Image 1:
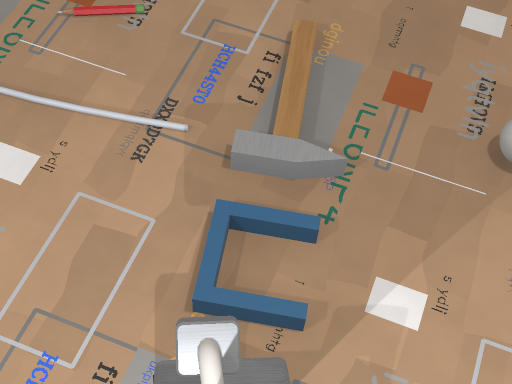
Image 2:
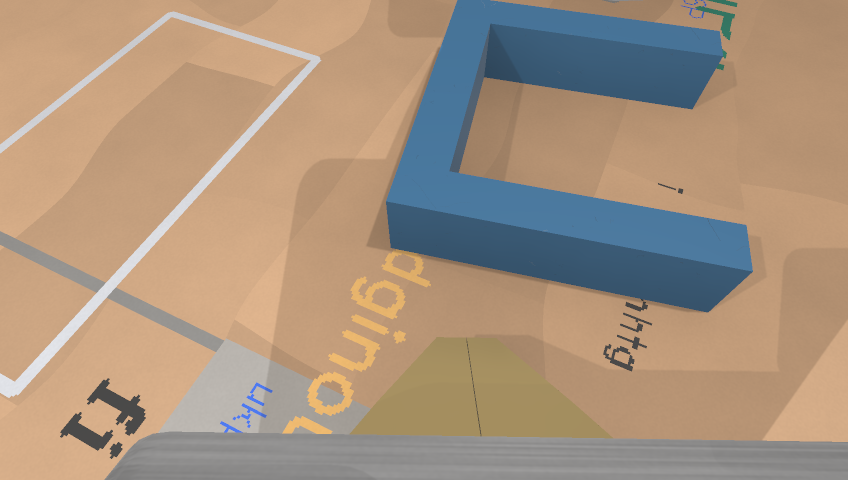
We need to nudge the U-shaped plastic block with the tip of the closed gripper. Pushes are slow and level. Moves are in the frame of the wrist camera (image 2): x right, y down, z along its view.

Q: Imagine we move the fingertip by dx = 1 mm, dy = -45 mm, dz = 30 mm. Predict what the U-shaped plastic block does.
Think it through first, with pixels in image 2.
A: The push goes from (465, 357) to (460, 194).
In image 2, it goes mostly up.
The center of mass is at (533, 126). Projected to the push's height, it's at (531, 133).
The push's line passes left of the center of mass.
Pushing up, left of the center of mass, turns it clockwise.
Answer: It slides, and turns clockwise by about 5° (seen from above).

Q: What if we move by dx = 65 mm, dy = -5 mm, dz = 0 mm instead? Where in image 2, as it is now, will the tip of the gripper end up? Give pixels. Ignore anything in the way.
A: (716, 338)
